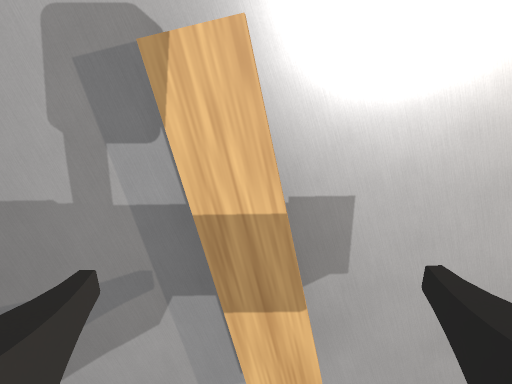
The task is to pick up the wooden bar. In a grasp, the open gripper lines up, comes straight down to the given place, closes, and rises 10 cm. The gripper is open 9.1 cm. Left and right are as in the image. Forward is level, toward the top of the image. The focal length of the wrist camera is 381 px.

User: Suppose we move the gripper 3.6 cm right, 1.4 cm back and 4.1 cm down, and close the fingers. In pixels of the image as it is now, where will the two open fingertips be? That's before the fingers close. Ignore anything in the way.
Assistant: (235, 247) and (467, 244)

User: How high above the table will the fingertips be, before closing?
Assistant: 1.2 cm

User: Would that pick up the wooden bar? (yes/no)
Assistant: no

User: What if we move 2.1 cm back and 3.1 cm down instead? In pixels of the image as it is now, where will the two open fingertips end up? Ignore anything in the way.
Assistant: (138, 276) and (380, 272)

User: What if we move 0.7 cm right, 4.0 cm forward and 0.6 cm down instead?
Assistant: (109, 135) and (469, 129)

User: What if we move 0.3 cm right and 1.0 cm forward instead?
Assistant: (104, 249) and (442, 244)
